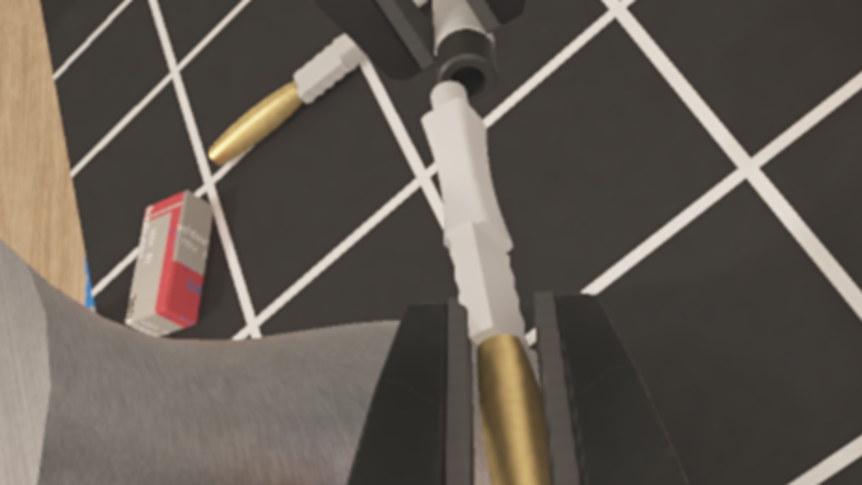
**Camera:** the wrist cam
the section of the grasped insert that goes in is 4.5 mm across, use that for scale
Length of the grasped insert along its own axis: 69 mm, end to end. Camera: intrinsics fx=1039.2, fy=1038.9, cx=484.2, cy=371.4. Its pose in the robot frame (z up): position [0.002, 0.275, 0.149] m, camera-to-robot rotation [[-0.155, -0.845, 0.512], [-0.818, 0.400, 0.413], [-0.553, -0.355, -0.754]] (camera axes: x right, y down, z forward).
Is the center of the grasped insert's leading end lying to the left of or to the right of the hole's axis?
Left
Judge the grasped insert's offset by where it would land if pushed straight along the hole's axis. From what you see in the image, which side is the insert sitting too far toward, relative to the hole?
The left
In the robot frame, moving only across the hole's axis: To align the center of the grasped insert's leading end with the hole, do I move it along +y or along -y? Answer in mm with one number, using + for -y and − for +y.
2.3
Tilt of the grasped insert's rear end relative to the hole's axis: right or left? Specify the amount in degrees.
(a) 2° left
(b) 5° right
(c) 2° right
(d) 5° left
b
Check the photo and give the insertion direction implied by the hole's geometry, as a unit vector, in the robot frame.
[0.99, 0.00, -0.16]
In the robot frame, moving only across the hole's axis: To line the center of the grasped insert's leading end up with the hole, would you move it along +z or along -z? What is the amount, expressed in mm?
-z, 1.4 mm
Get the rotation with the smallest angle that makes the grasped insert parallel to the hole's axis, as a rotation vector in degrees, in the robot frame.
[0, 9, 0]
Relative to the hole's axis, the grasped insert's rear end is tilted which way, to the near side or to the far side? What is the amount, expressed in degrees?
Far side, 8°
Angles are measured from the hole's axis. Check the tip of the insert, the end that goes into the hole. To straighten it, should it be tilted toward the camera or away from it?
Away from it
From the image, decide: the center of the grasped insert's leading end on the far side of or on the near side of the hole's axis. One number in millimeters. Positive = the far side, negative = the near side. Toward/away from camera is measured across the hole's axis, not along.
0.0
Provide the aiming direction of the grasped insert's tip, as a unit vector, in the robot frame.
[1.00, 0.01, 0.00]
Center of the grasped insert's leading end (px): [448, 94]
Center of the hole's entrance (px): [467, 81]
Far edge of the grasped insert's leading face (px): [449, 106]
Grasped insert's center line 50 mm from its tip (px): [517, 433]
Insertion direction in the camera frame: [-0.06, -0.78, 0.63]
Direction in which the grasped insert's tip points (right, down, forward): [-0.16, -0.84, 0.51]
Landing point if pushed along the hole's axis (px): [447, 83]
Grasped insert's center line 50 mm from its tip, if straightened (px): [469, 403]
